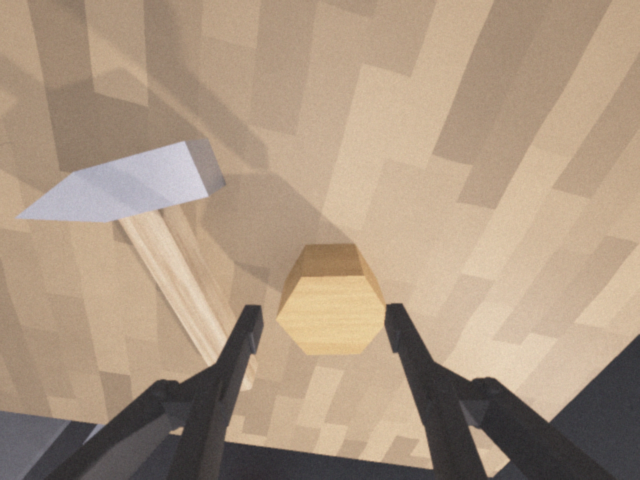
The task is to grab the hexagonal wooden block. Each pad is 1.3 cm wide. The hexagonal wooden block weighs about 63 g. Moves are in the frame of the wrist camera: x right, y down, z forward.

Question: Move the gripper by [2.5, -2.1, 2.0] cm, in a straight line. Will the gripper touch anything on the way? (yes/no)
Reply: yes

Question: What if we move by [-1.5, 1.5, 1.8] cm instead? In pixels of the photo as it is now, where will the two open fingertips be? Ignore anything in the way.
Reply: [243, 332] and [349, 331]

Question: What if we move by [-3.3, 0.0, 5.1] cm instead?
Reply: [231, 292] and [316, 291]
